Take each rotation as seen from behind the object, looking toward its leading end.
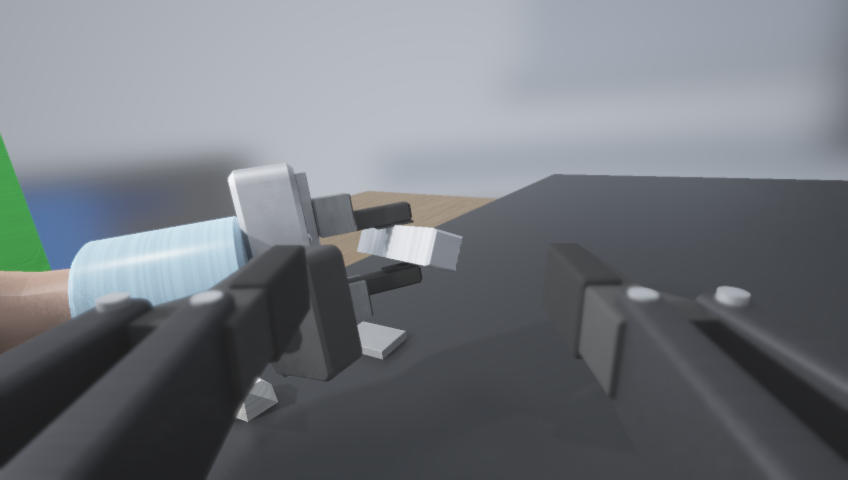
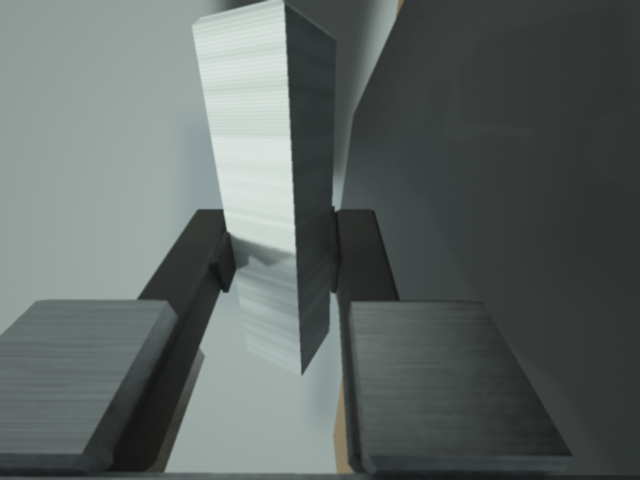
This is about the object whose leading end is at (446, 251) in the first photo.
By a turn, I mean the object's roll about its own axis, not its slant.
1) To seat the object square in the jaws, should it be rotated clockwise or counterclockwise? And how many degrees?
clockwise, 26°

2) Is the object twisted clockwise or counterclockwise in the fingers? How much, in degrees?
counterclockwise, 26°
